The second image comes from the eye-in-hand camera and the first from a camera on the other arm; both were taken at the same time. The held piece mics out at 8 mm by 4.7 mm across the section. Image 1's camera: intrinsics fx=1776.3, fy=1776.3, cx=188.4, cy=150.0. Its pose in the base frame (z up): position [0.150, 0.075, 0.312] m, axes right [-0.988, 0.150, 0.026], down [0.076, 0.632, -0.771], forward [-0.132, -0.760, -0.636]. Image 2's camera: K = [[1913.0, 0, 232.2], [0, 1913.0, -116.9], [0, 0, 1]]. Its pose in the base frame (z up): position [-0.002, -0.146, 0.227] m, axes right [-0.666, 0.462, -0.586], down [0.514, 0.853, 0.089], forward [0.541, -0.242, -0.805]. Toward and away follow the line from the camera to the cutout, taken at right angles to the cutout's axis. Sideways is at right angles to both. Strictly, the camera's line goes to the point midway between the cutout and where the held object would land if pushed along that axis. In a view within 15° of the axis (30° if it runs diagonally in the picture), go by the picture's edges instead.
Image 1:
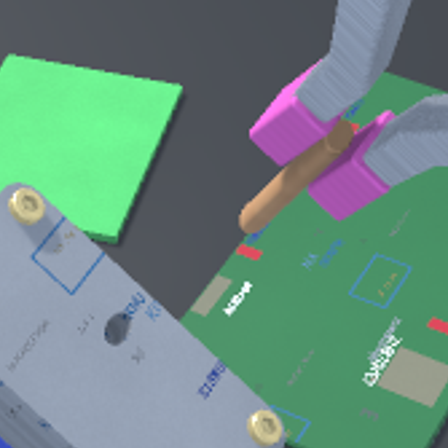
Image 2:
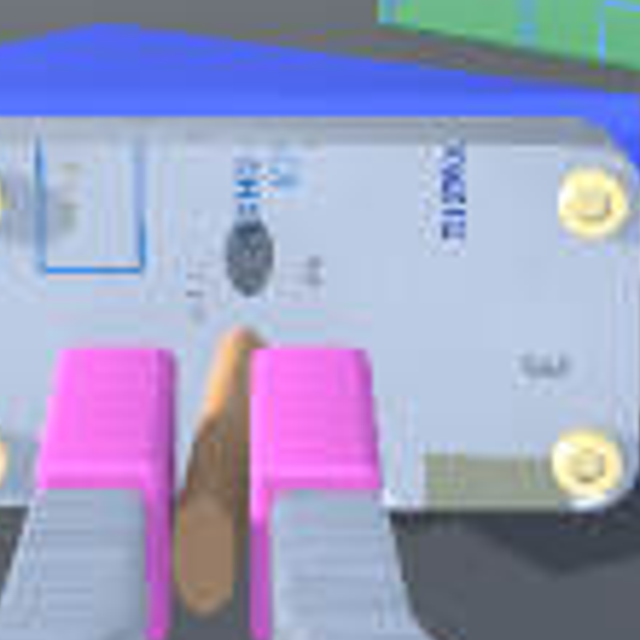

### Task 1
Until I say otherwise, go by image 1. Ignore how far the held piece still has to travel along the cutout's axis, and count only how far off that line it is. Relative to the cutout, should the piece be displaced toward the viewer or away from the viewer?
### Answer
Toward the viewer

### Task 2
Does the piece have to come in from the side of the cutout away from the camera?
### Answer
Yes

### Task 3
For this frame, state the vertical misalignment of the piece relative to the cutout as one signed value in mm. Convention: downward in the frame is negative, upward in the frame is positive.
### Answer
+0.9 mm

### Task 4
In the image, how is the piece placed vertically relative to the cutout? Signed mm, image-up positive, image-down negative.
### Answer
+0.9 mm

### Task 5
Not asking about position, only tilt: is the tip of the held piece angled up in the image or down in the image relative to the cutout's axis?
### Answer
Down

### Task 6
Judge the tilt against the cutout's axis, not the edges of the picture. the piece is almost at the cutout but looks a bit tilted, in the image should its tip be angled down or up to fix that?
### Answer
its tip should be angled up.

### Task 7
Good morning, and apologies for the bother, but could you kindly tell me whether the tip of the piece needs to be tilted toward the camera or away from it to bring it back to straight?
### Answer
Toward

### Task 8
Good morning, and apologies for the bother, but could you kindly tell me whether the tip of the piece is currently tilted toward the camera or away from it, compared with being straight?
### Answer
Away
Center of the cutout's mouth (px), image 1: (118, 328)
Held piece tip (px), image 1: (253, 218)
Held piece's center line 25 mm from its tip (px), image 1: (327, 147)
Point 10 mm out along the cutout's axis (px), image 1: (145, 307)
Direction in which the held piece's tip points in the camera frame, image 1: [-0.45, 0.49, 0.74]
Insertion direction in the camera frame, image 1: [-0.54, 0.46, 0.71]
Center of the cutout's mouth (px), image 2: (249, 256)
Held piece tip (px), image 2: (244, 373)
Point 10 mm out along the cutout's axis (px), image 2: (248, 287)
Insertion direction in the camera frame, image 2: [0.02, -0.11, 0.99]
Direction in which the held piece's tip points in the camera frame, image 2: [0.10, -0.15, 0.98]
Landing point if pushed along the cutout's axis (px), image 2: (248, 220)
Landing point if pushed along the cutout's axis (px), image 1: (127, 316)

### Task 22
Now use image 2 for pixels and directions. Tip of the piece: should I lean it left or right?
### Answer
Left.

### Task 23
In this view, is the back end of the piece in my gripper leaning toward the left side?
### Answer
Yes
